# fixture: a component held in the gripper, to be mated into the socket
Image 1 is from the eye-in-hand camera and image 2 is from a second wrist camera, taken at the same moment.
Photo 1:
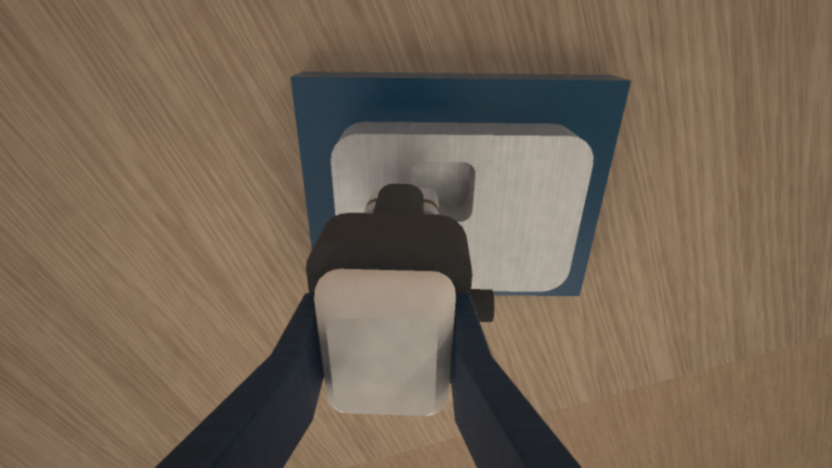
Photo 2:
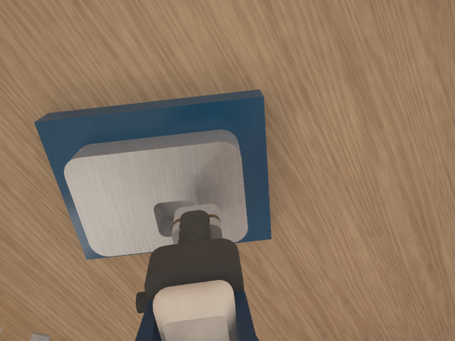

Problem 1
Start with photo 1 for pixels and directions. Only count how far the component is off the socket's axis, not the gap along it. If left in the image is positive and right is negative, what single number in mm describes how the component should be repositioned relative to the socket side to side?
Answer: -15.3 mm
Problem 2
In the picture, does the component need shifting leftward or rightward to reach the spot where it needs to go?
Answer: It needs shifting rightward.
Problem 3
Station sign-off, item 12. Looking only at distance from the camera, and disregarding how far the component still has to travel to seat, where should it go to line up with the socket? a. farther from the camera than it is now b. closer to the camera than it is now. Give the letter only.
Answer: b
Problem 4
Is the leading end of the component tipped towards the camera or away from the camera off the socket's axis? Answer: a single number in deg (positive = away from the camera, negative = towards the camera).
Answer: +0.2
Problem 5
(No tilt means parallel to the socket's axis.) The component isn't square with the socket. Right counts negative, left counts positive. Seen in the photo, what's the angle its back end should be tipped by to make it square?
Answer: -2.0°
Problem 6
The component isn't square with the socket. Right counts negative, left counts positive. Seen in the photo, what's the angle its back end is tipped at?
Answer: 2.0°
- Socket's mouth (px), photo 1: [442, 192]
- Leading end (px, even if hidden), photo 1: [404, 217]
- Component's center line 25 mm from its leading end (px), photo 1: [399, 250]
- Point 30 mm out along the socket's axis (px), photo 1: [447, 225]
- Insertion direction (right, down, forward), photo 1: [0.00, -0.47, 0.88]
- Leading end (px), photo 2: [198, 222]
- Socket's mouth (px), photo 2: [176, 218]
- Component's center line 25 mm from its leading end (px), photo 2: [198, 251]
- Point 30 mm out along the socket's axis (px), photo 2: [171, 250]
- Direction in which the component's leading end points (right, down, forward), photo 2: [-0.08, -0.44, 0.90]
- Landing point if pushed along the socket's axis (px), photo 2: [199, 209]
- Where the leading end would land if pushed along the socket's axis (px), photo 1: [404, 203]
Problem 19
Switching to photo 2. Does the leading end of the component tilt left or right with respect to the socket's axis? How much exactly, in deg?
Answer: 2.0° left
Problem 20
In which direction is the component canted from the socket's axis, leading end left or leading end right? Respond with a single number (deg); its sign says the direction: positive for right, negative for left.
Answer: -2.0
